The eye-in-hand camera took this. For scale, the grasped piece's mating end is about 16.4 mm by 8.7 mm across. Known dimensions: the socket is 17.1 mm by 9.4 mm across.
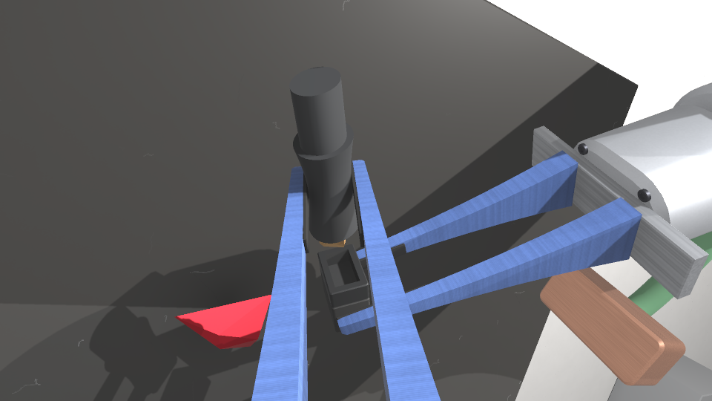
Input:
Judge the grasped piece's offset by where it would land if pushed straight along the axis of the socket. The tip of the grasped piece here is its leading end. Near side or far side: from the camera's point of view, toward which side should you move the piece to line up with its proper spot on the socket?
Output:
Near side

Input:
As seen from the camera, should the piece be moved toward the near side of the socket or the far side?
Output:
near

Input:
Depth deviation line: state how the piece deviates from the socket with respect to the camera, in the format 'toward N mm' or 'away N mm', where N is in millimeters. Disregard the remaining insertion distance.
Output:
away 1.9 mm

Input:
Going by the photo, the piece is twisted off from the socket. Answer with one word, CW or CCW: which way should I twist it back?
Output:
CCW

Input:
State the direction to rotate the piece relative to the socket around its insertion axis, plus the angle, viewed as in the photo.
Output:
counterclockwise, 23°

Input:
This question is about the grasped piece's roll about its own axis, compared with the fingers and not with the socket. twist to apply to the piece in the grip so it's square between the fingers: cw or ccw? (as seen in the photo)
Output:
ccw

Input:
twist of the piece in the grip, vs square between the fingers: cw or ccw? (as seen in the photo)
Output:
cw

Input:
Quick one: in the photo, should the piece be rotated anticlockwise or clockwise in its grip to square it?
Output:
It should be rotated anticlockwise in its grip.
